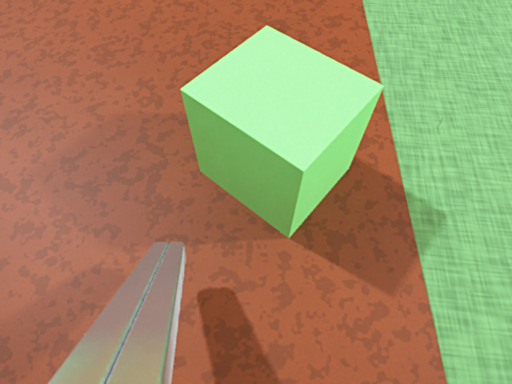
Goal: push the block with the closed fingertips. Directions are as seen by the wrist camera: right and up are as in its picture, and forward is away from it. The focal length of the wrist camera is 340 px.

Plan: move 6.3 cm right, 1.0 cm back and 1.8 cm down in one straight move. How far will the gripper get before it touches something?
All the way
